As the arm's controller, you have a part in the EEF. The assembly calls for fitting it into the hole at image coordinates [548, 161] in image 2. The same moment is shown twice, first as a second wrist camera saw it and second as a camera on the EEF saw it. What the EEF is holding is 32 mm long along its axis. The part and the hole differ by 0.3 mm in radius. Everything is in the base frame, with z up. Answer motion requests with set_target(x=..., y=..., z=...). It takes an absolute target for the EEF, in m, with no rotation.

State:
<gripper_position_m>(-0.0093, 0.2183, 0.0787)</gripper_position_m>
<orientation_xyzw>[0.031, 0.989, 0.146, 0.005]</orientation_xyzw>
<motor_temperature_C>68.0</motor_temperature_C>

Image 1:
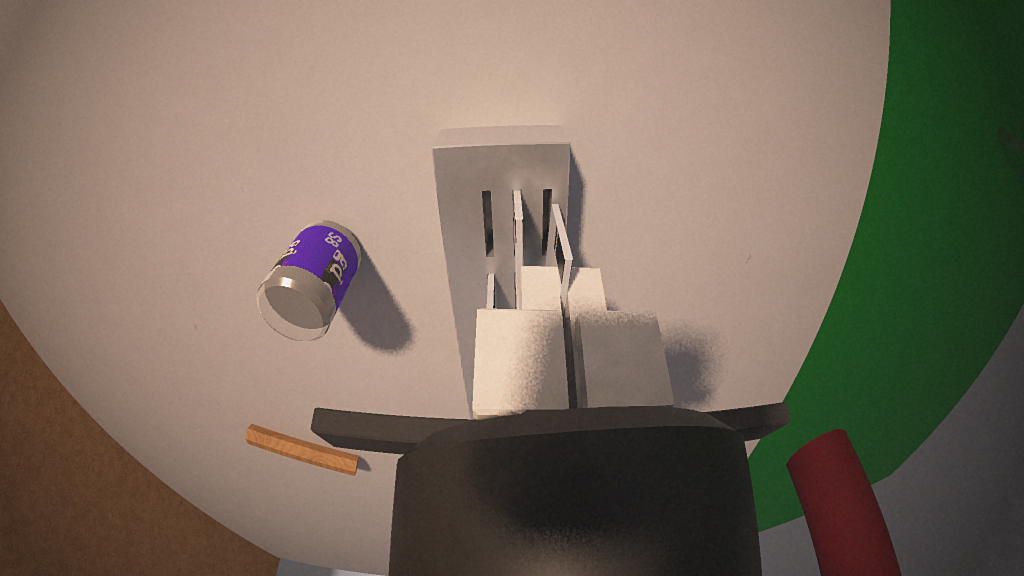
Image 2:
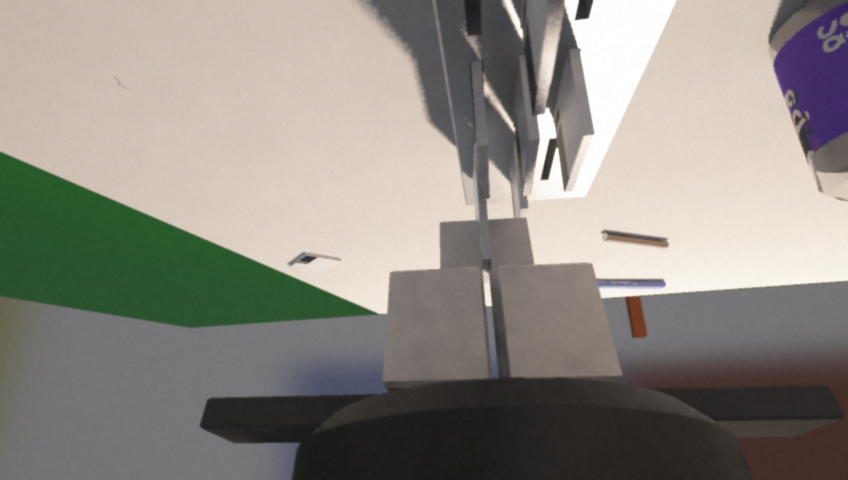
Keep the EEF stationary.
set_target(x=-0.0093, y=0.2183, z=0.0787)
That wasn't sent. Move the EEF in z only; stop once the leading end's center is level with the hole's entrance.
set_target(x=-0.0093, y=0.2183, z=0.0775)
